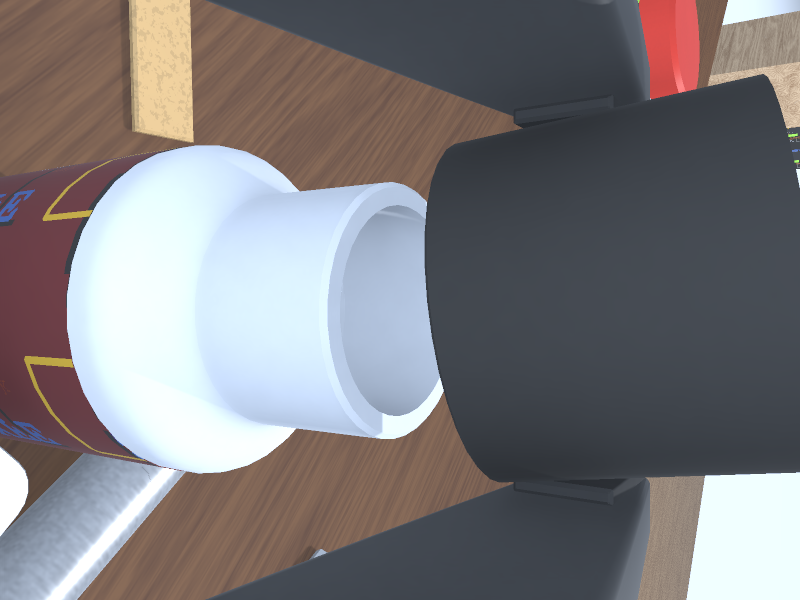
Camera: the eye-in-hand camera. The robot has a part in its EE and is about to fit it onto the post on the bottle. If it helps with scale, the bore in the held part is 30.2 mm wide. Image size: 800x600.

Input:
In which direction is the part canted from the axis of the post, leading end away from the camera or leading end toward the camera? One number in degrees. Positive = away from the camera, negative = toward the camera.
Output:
-9
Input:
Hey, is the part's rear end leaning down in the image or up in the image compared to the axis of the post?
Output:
Up
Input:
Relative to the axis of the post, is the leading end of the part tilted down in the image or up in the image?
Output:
Down
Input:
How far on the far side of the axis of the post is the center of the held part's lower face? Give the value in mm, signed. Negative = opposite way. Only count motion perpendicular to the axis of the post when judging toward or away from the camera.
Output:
-1.2
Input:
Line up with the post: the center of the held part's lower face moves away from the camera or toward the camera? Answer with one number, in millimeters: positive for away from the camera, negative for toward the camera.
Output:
1.2
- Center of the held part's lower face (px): (486, 310)
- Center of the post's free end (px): (403, 310)
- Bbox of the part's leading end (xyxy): [423, 144, 529, 480]
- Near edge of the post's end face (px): (327, 309)
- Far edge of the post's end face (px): (460, 310)
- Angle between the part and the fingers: 99°
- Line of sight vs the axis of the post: 58°
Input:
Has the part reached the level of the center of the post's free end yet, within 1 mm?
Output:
No
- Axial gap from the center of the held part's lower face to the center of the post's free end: 10.7 mm
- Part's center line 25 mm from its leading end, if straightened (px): (762, 313)
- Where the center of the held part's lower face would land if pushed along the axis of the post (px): (397, 309)
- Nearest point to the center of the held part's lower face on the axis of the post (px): (491, 311)
